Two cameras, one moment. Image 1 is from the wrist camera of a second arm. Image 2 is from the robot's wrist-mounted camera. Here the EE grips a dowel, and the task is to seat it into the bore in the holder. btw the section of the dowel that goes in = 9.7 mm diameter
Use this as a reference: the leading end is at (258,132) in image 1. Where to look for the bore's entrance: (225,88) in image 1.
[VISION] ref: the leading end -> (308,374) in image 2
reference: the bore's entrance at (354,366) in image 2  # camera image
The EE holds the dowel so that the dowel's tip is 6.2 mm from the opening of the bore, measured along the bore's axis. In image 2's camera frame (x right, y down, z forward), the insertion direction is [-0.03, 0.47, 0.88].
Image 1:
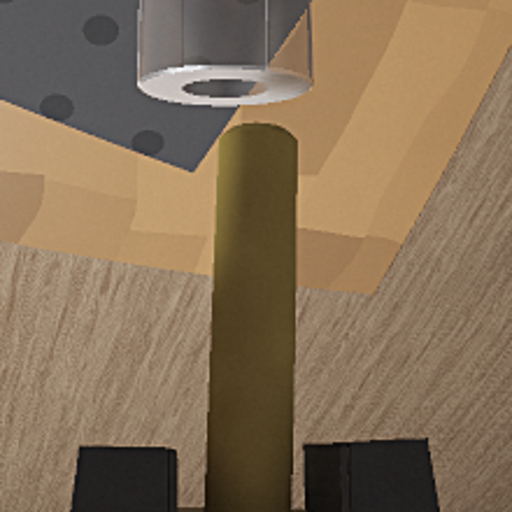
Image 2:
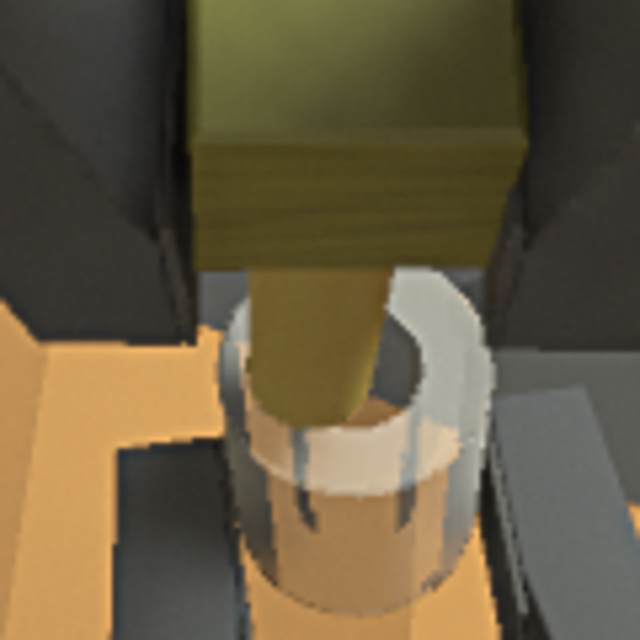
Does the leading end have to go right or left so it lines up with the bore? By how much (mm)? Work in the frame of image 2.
3.6 mm right

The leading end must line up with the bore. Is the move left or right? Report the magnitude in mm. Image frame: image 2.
3.6 mm right

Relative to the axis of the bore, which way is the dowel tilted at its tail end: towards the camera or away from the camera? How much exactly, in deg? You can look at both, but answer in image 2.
8° towards

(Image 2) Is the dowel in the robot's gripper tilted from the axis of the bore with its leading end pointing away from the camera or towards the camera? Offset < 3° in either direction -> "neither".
Away
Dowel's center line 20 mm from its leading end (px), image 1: (254,294)
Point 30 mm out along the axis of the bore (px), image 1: (226,326)
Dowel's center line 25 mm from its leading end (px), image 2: (321,264)
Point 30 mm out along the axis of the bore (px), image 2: (352,177)
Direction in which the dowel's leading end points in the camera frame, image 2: [-0.09, 0.34, 0.94]
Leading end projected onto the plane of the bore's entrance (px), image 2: (310,406)
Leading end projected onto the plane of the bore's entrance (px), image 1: (257,83)

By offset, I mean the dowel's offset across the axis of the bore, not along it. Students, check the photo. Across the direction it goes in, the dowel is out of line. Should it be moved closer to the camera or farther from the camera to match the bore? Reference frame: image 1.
Farther

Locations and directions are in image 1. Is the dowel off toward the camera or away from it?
toward
